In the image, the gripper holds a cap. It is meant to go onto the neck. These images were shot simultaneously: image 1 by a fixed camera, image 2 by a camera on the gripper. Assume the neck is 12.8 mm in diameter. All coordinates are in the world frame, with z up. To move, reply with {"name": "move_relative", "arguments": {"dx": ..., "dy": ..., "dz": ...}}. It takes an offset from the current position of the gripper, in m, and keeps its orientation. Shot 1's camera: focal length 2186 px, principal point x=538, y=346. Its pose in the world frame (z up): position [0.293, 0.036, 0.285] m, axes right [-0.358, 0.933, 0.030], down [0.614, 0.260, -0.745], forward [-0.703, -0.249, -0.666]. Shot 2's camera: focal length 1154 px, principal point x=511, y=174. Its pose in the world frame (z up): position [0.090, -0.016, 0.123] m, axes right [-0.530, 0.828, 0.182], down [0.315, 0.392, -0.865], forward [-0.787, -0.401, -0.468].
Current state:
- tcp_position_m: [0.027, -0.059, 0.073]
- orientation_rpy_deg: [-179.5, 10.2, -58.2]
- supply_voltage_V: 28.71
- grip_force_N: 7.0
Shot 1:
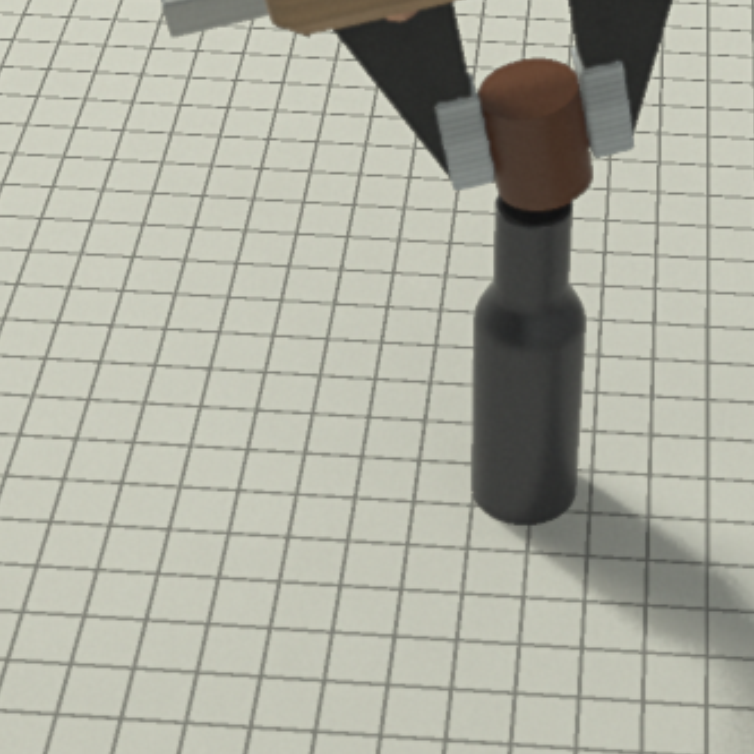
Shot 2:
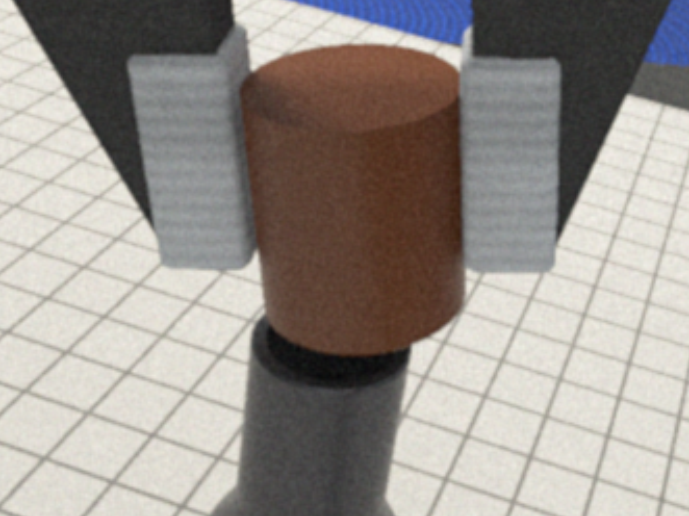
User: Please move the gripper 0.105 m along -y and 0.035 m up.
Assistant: {"name": "move_relative", "arguments": {"dx": 0.000, "dy": -0.105, "dz": 0.035}}
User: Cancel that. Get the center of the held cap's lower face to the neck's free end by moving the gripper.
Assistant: {"name": "move_relative", "arguments": {"dx": 0.003, "dy": -0.001, "dz": -0.003}}
